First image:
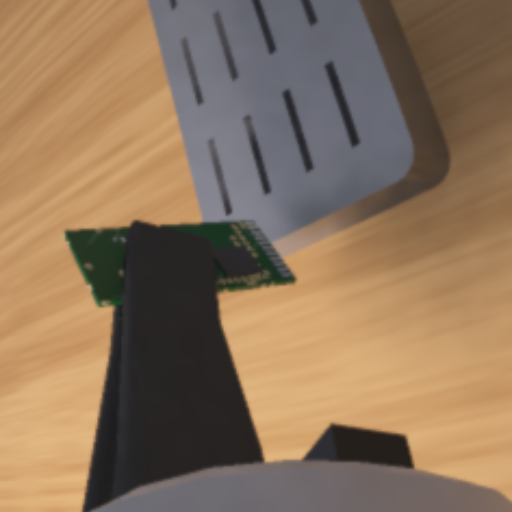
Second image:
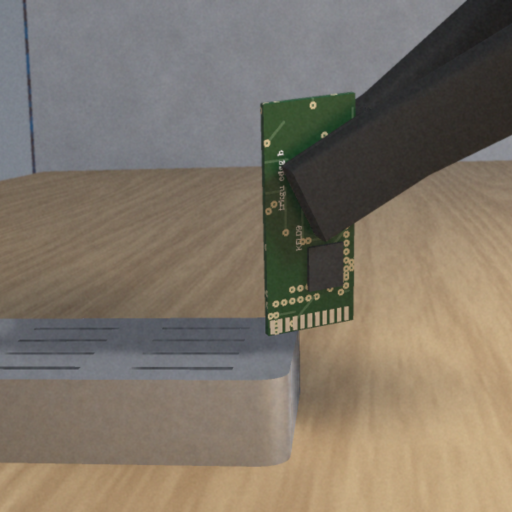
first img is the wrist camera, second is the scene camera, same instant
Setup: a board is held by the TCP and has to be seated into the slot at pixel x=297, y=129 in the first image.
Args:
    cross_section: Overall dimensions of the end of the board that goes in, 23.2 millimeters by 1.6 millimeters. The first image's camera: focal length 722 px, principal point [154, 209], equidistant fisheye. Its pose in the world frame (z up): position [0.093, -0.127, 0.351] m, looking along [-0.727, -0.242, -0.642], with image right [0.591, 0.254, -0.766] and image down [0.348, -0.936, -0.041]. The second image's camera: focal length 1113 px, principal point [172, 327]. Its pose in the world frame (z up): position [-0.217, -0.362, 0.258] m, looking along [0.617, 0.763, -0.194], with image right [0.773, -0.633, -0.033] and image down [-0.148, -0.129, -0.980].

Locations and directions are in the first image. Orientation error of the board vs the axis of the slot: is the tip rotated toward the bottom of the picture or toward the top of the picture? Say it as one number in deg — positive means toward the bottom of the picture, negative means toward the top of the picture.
-5
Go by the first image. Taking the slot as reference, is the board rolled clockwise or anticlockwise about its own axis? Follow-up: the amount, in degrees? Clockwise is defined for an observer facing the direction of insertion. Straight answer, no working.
anticlockwise, 28 deg
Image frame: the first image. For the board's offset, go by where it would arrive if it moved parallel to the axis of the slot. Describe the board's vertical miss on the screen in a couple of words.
Too far down
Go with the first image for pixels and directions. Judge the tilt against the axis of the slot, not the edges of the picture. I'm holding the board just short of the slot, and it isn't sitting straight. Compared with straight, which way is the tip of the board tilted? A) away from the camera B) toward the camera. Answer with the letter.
B
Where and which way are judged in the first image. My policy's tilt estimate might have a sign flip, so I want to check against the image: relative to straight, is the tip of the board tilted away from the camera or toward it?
The tip is tilted toward the camera.
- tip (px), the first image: [274, 250]
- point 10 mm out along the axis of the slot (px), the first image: [273, 125]
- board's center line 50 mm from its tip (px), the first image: [104, 265]
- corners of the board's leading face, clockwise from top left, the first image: [254, 219], [297, 279], [295, 283], [251, 224]
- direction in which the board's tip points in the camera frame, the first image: [0.86, -0.04, 0.50]
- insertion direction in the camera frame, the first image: [0.77, 0.04, 0.64]
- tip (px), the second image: [310, 327]
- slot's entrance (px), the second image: [198, 340]
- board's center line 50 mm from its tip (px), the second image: [308, 124]
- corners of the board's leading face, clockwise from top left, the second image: [265, 334], [350, 318], [353, 320], [268, 336]
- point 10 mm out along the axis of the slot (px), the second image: [197, 302]
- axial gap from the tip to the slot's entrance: 6 mm
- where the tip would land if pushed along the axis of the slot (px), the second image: [310, 351]
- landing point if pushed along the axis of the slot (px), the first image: [288, 250]
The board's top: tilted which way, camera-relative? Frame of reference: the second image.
Toward the camera.
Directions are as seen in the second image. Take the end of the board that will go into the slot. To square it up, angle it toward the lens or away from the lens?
Toward the lens
